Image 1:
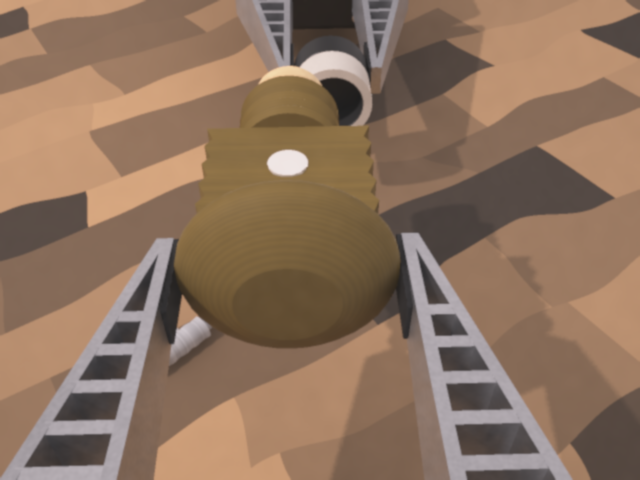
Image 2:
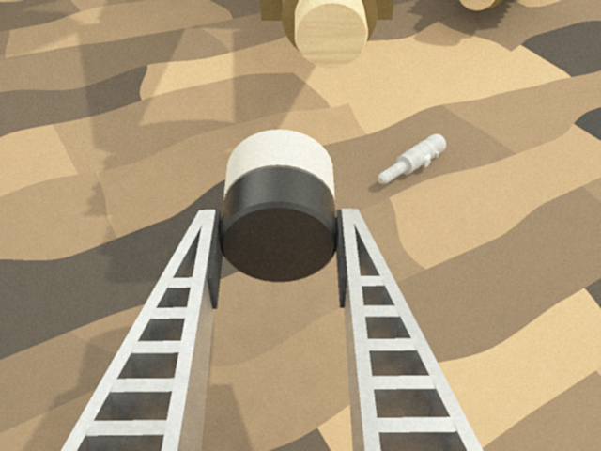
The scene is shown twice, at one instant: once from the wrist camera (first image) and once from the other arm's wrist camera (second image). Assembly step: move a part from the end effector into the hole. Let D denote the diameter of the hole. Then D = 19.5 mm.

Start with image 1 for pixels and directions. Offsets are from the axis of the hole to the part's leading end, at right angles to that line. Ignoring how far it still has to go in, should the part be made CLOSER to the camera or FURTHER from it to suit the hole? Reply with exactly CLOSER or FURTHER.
FURTHER
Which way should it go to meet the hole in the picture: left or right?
Right
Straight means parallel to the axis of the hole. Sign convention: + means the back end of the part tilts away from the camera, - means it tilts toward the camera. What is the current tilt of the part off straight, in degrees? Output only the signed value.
+2.5
